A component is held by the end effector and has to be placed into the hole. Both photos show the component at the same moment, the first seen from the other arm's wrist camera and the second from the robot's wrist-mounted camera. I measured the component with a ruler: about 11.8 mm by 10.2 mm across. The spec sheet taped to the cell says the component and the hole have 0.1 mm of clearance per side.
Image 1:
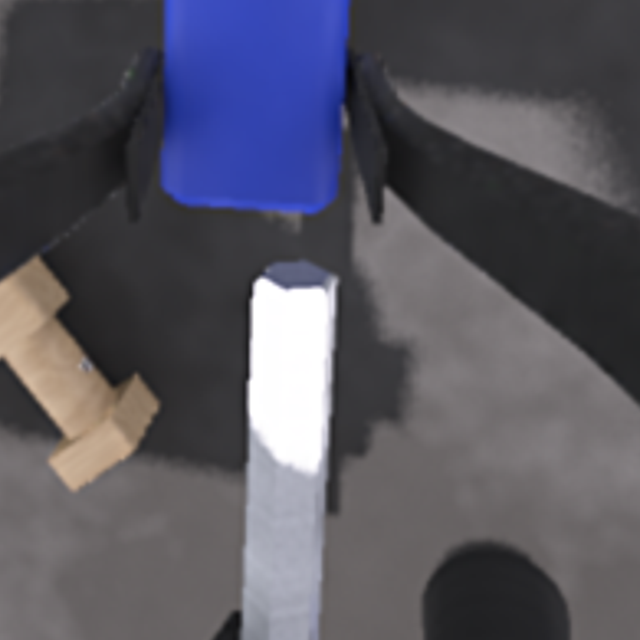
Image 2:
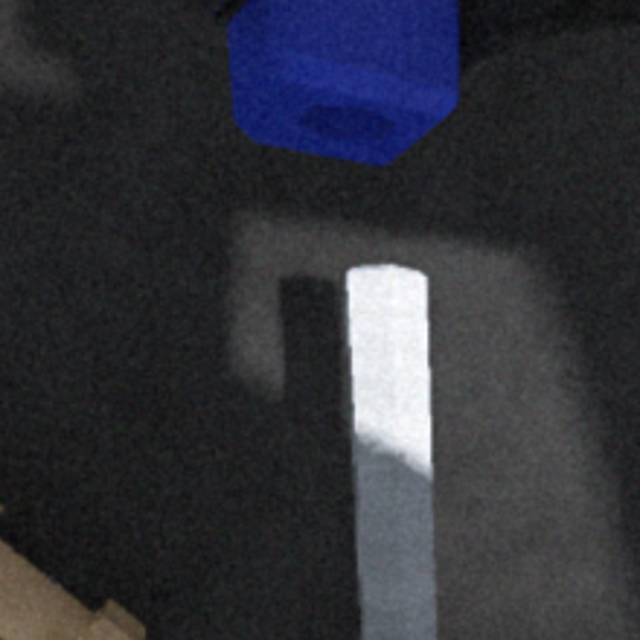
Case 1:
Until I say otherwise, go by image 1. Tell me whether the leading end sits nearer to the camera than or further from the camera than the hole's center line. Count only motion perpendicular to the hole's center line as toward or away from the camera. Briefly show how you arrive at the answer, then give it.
Image 1: leading end at (296, 275), hole at (255, 183)
Image 2: leading end at (383, 274), hole at (347, 123)
Let g be the gap along the axis, d the offset away from image 1's camera, and s the offset to the right in image 1
s ≈ 6.3 mm
In image 1 it looks 12.7 mm out along the axis: 0.92 g - 0.39 d + 0.01 s = 12.7
In image 2 it looks 16.5 mm out along the axis: 0.95 g + 0.29 d + 0.13 s = 16.5
Solving: g = 15.3 mm, d = 3.8 mm
Final answer: Further

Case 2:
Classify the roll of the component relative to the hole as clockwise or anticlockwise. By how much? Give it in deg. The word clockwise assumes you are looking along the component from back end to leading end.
12 degrees anticlockwise

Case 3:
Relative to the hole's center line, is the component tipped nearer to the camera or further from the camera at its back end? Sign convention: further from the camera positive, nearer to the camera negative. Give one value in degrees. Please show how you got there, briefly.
Leading end at (296, 275)
50 mm back along its center line: (282, 596)
If it were straight, that would be at (282, 581)
The difference has a component of 15.6 px nearer to the camera
At about 5.88 px/mm, that's 15.6 / 5.88 = 2.7 mm
Its back end leans asin(2.7 / 50) = 3° that way, so its leading end points further from the camera
Final answer: -3

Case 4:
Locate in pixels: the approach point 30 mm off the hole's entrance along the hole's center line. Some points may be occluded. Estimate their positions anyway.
(247, 385)

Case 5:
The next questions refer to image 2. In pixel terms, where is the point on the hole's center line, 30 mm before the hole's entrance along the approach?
(354, 384)

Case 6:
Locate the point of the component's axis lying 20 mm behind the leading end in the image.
(389, 427)

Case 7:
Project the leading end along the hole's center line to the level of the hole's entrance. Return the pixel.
(381, 144)

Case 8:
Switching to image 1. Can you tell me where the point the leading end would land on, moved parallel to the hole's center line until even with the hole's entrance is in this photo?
(301, 173)
